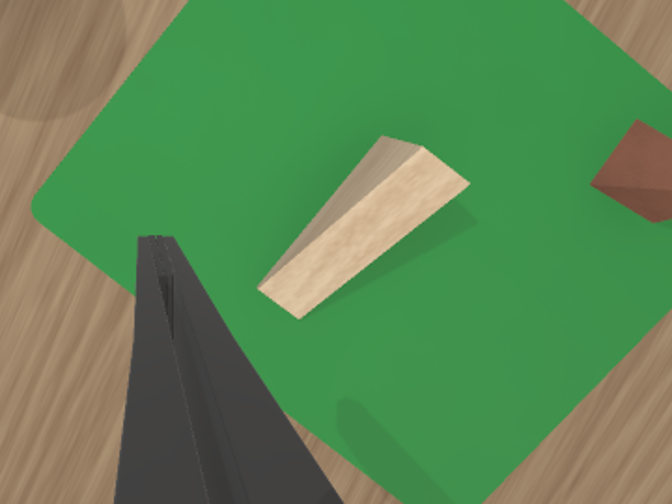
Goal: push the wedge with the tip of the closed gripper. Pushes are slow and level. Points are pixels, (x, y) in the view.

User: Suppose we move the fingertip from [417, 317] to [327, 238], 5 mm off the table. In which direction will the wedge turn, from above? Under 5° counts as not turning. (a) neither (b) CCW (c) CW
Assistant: c
